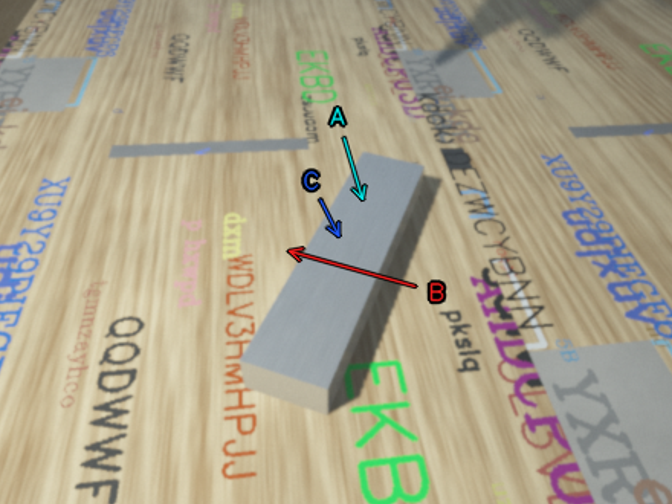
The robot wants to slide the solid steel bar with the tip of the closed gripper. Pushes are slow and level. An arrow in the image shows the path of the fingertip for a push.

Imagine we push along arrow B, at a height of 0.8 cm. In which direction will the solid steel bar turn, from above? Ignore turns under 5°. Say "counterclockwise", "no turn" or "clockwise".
clockwise
